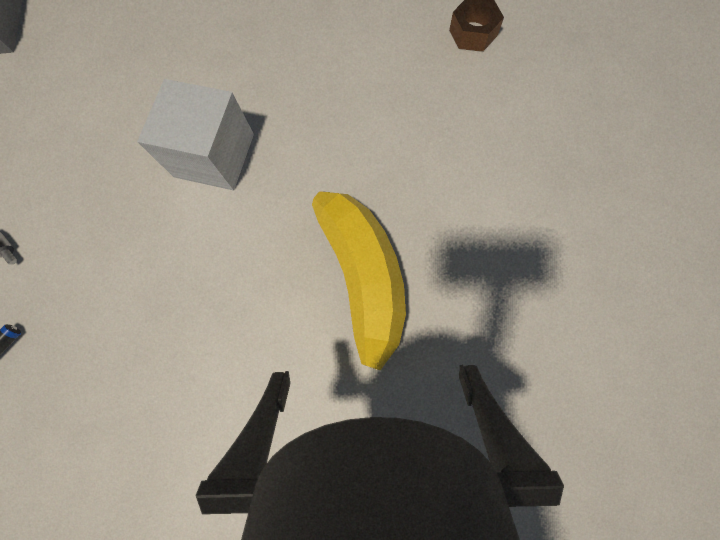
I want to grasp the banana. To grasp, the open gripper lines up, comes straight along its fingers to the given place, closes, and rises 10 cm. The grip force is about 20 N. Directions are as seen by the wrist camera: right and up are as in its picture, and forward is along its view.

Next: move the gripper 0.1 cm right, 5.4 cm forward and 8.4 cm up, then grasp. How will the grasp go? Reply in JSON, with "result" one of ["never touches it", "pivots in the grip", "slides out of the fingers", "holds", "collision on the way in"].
{"result": "never touches it"}

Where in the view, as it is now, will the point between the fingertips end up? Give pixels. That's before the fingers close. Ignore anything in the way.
(372, 199)

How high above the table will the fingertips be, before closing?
4.9 cm
